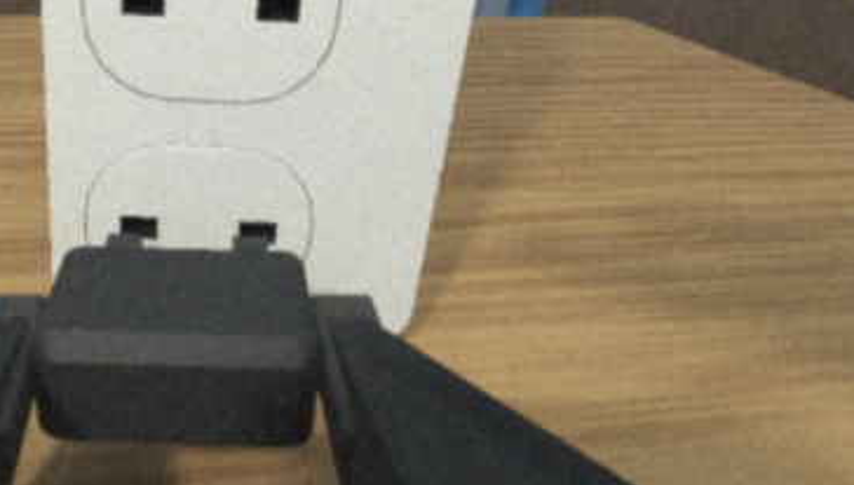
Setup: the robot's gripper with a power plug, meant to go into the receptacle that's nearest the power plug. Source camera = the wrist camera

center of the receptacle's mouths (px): (198, 230)
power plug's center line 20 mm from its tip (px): (182, 305)
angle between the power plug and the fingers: 2.7°
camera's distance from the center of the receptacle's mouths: 14.8 cm
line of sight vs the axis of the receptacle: 28.3°
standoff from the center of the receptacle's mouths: 6 mm

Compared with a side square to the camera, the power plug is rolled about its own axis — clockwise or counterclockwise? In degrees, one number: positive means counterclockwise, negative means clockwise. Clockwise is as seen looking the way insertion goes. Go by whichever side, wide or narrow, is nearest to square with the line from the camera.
4.5

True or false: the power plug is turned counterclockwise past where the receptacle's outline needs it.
True

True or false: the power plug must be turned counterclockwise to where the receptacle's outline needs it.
False

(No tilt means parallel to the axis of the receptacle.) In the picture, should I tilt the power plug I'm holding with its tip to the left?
Yes

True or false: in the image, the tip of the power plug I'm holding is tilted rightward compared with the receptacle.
True

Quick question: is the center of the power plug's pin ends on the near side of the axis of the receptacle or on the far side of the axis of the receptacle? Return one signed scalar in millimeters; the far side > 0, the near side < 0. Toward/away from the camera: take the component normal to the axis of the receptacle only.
-1
